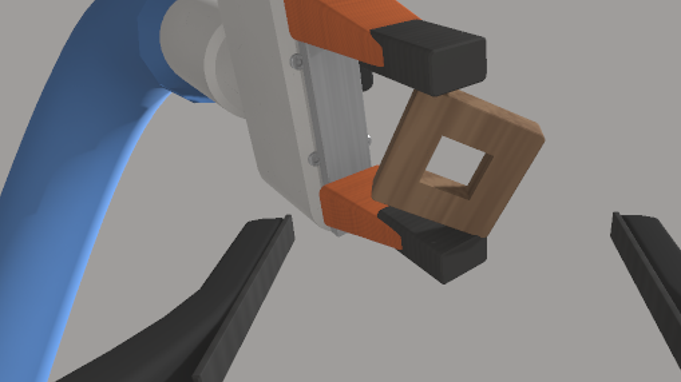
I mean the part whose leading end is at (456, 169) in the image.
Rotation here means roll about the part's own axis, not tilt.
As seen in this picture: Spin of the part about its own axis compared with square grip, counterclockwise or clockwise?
Clockwise
